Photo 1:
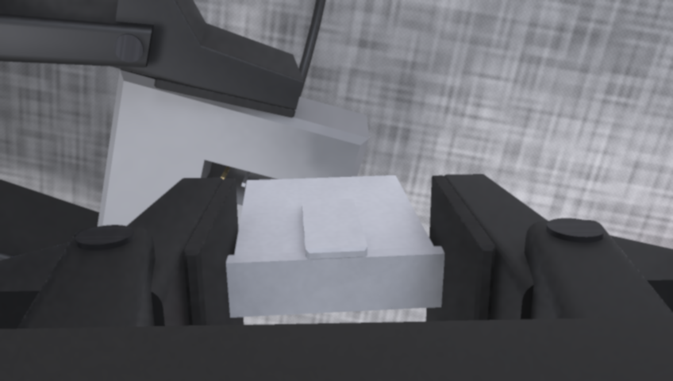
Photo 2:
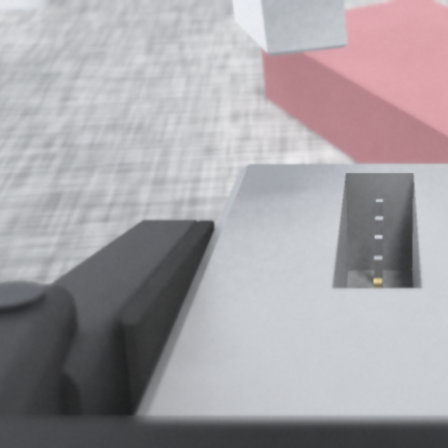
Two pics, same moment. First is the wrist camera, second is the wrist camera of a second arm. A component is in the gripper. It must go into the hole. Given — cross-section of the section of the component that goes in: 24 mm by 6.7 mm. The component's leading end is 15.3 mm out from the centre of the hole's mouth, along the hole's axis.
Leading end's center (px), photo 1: (322, 196)
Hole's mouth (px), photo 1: (263, 193)
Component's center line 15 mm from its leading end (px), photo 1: (328, 234)
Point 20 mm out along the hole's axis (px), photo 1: (248, 242)
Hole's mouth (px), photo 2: (378, 222)
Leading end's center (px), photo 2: (284, 34)
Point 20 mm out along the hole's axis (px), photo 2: (377, 3)
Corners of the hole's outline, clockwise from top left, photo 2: (345, 173), (413, 173), (422, 288), (331, 288)
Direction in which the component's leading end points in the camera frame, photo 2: [0.07, 0.92, 0.39]
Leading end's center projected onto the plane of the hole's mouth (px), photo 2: (293, 182)
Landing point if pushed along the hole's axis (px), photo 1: (325, 164)

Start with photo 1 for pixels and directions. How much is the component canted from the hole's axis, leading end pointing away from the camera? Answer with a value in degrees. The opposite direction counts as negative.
4

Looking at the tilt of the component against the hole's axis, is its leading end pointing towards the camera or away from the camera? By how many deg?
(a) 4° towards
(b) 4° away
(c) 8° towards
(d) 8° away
b

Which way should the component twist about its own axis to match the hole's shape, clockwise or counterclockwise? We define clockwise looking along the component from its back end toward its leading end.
Clockwise

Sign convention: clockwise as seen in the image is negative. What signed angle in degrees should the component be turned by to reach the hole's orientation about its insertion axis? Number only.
-16

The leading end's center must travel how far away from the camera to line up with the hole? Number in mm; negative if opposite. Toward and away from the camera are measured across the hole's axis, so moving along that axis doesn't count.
8.4

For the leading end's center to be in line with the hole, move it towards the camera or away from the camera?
Away
